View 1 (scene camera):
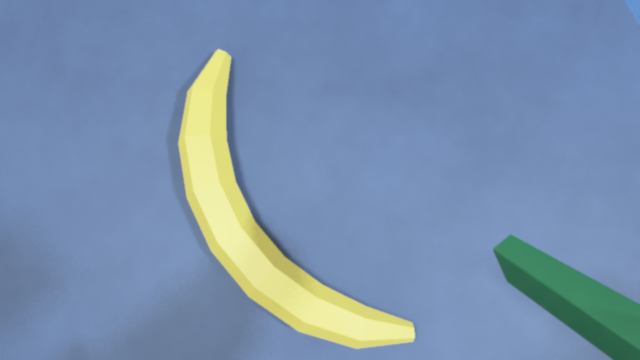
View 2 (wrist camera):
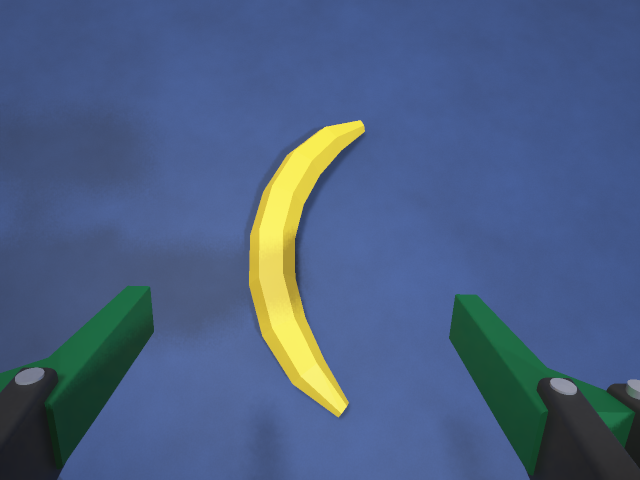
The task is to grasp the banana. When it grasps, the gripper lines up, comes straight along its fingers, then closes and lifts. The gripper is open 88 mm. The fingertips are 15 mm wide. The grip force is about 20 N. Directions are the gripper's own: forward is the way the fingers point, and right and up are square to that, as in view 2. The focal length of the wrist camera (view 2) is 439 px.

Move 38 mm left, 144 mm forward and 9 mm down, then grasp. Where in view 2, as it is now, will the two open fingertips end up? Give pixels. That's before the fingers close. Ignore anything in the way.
[170, 212] and [315, 216]

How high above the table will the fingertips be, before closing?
9 mm

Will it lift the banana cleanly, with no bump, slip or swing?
Yes

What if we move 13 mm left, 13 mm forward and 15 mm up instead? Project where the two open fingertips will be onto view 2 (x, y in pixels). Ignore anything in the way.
[120, 244] and [403, 252]

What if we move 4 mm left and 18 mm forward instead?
[159, 284] and [423, 291]

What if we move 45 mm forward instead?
[191, 256] and [416, 262]
